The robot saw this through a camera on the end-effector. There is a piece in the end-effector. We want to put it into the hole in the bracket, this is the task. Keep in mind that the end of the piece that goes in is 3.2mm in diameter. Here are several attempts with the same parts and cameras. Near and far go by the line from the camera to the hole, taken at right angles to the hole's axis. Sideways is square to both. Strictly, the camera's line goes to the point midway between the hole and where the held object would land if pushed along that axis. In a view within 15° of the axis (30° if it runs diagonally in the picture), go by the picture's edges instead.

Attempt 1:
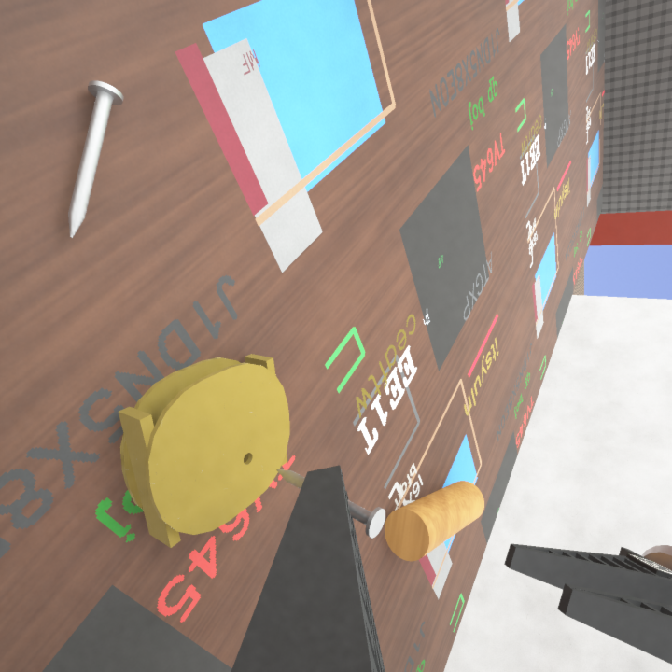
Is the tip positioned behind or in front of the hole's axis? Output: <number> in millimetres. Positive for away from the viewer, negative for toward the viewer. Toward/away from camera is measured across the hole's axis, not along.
0.1
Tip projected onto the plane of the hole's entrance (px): (248, 458)

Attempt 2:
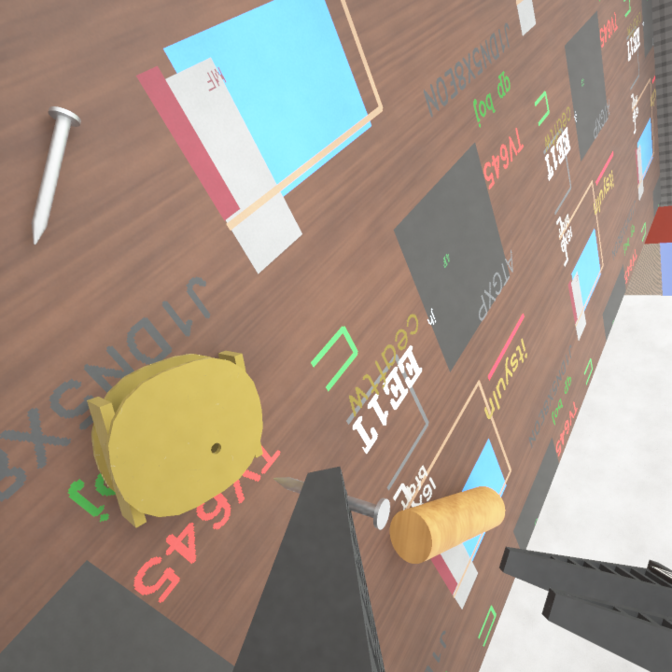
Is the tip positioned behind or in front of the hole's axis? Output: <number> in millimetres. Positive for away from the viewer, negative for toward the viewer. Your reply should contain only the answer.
3.4
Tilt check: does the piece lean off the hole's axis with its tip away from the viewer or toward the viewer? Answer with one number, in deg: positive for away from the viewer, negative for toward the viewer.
-11.4
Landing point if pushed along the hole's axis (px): (223, 454)
